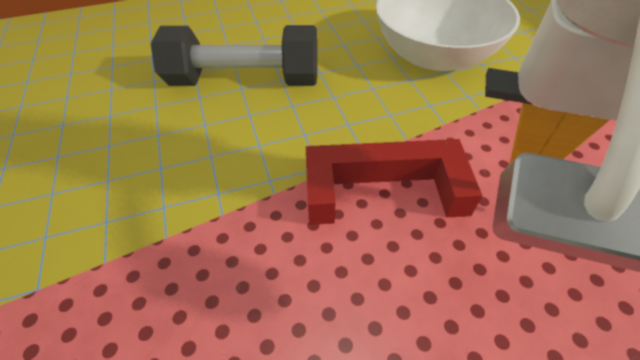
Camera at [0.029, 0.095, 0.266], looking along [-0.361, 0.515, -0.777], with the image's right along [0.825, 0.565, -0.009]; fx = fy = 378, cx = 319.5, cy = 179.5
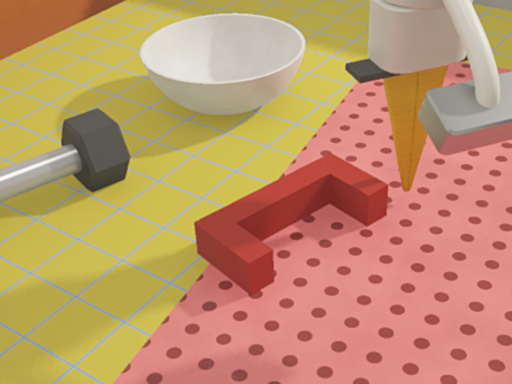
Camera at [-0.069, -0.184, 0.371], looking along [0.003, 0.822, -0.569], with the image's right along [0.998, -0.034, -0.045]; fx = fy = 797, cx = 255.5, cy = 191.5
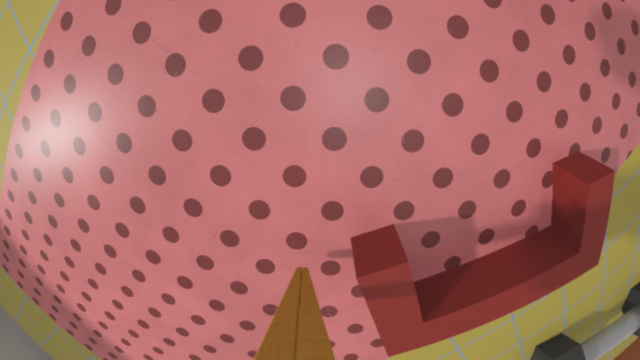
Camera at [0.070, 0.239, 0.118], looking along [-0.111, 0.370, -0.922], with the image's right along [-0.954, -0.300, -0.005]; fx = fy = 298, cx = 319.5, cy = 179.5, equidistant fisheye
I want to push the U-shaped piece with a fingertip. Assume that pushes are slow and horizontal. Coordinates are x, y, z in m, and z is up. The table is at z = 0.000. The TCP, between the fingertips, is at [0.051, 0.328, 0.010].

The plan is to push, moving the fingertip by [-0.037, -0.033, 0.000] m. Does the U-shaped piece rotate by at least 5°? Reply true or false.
true

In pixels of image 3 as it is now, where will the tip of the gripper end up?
[404, 231]

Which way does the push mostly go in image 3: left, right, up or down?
right

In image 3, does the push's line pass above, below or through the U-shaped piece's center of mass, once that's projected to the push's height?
Above it

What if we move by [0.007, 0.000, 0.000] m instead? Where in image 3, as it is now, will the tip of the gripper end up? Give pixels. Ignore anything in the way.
[287, 266]
